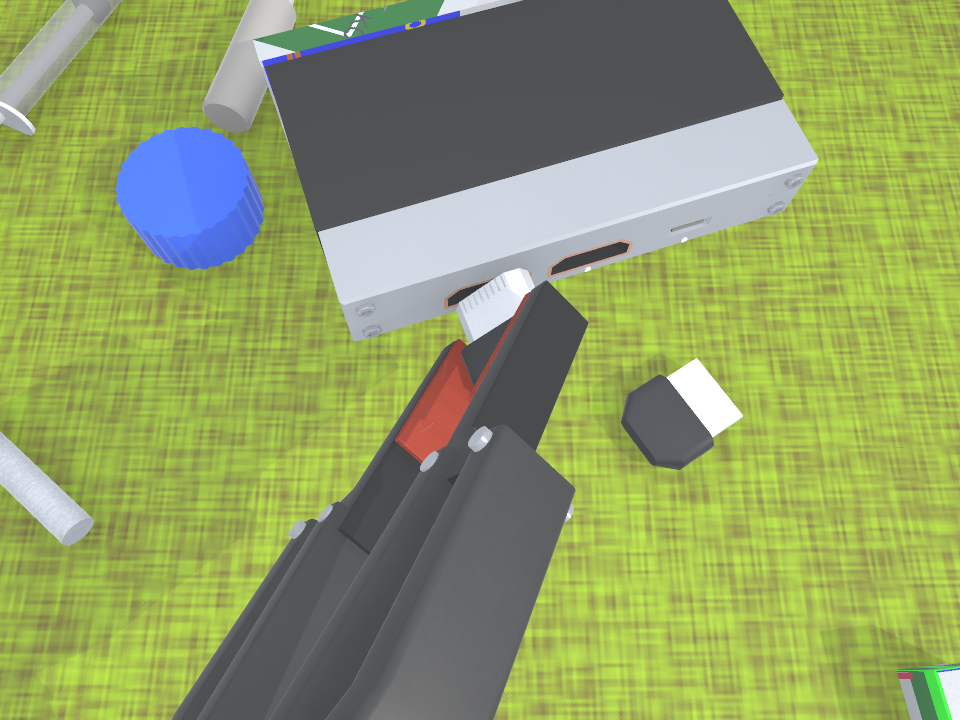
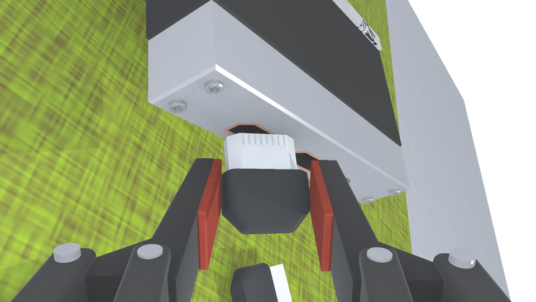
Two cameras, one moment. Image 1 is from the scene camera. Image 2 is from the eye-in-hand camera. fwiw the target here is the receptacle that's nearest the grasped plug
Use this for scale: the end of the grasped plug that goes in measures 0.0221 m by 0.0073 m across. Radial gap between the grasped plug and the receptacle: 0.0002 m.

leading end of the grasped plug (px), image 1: [488, 289]
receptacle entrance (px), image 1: [487, 288]
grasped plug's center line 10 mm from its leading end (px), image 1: [501, 321]
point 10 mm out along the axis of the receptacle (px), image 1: [500, 320]
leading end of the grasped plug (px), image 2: [260, 138]
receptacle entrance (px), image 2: [259, 137]
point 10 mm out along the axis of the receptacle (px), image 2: [262, 166]
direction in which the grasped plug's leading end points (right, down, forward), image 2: [-0.10, -0.92, 0.38]
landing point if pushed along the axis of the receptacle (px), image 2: [260, 137]
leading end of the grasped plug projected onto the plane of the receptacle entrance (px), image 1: [487, 288]
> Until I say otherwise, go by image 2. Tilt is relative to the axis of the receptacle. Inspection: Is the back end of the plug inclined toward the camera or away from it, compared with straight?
The back end is inclined 2° away from the camera.
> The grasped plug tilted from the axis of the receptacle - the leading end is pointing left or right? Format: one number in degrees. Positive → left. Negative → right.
0
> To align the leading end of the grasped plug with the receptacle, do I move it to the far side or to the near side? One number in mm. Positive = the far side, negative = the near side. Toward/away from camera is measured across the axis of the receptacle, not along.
+0.2
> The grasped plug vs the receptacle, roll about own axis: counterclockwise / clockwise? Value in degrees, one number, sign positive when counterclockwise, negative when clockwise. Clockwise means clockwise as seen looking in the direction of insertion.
+37
